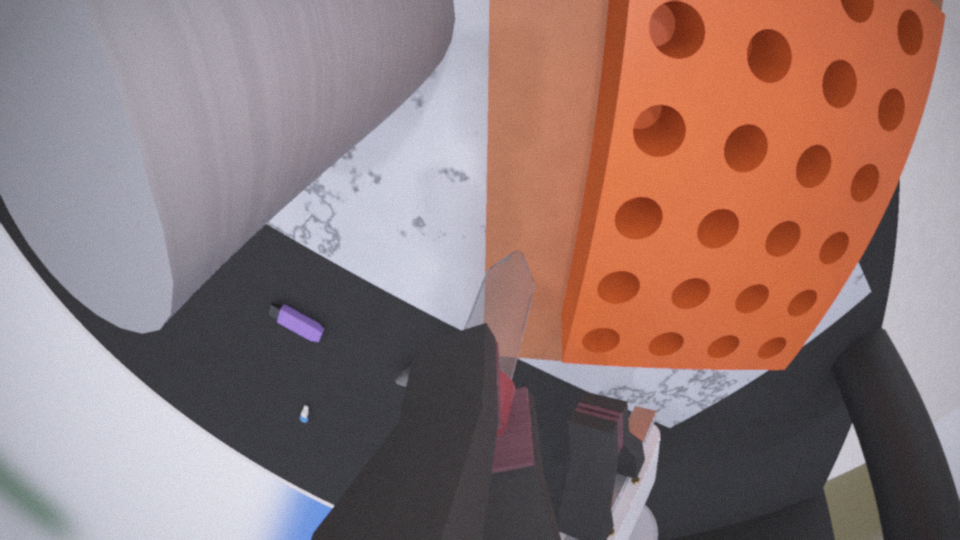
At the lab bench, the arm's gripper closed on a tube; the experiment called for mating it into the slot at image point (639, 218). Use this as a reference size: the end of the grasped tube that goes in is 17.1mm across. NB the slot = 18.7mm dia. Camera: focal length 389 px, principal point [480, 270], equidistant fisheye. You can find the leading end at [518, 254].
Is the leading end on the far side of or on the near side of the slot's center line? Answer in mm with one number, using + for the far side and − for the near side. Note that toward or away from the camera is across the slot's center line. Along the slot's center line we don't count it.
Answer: 2

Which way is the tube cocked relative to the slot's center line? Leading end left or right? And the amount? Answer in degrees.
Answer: right, 8°

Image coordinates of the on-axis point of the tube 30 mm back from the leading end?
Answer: [499, 315]

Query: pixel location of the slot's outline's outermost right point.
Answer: [662, 215]

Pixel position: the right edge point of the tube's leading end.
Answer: [523, 254]

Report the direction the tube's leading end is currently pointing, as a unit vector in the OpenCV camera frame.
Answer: [0.26, -0.64, 0.72]

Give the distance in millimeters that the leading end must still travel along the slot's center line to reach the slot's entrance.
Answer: 10 mm

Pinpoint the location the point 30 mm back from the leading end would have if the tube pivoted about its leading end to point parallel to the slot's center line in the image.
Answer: [512, 315]

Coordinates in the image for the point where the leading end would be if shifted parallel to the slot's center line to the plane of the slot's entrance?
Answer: [519, 238]

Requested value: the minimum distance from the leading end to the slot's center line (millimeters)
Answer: 46 mm
